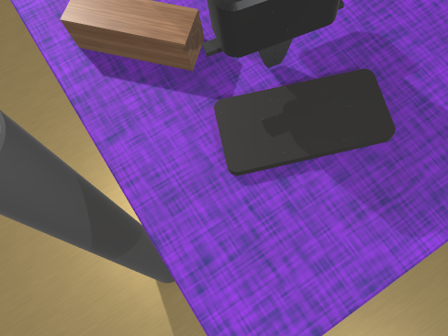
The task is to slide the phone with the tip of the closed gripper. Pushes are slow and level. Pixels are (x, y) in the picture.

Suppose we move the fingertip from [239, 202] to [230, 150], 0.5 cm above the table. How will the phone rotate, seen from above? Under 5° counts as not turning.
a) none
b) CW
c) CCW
b
